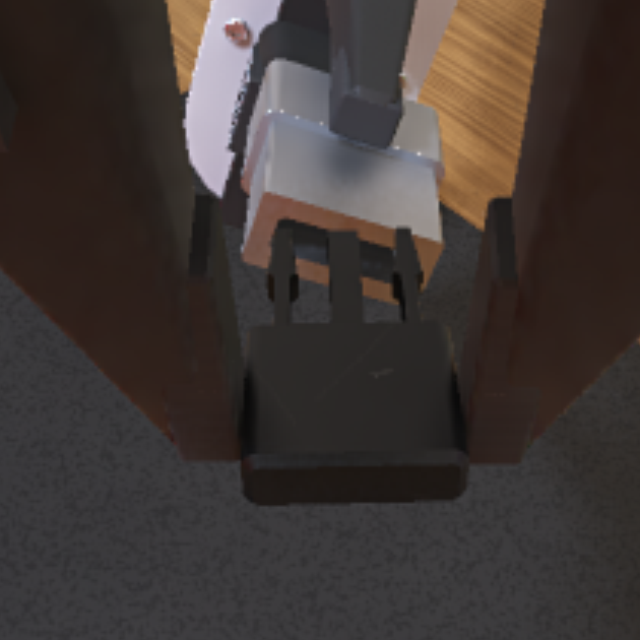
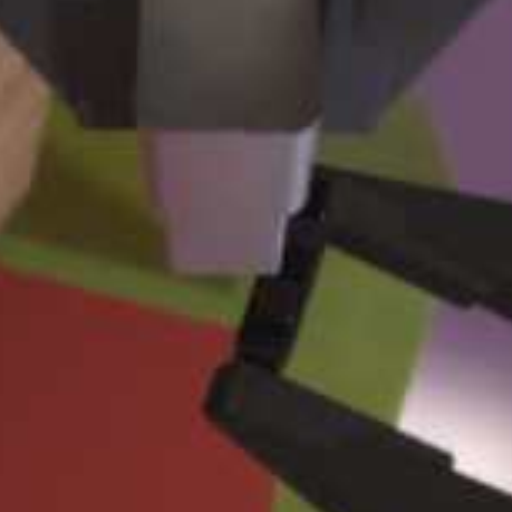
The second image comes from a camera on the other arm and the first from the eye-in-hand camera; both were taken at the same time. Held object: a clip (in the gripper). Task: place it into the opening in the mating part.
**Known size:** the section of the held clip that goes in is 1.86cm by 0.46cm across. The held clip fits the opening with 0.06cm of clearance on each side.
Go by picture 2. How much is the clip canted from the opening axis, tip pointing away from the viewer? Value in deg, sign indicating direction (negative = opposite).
-2.6

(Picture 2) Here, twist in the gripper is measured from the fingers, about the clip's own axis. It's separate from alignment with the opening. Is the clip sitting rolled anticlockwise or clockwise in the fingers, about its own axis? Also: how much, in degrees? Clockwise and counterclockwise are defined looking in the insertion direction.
0.1 deg clockwise

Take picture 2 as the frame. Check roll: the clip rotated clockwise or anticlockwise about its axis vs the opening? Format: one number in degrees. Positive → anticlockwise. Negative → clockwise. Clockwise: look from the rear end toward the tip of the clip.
18.5

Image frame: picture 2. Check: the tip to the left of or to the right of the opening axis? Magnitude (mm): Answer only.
9 mm right

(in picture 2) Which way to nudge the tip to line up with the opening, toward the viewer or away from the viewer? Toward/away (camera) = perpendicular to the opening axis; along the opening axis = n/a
Away

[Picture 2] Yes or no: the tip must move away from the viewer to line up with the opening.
Yes

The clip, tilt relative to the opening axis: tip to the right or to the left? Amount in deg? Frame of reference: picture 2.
1.9 deg right

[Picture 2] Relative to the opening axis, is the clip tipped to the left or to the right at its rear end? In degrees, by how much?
1.9 deg left
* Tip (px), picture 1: (343, 242)
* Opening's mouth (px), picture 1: (342, 252)
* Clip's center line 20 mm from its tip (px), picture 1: (348, 349)
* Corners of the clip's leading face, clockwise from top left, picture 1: (275, 228), (410, 226), (409, 256), (276, 258)
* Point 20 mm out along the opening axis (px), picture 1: (341, 343)
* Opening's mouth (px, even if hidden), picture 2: (224, 162)
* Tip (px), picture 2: (300, 227)
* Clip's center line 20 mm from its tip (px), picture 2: (286, 276)
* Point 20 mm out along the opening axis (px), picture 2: (223, 229)
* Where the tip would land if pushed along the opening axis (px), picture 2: (307, 187)
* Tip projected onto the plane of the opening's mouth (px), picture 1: (343, 192)
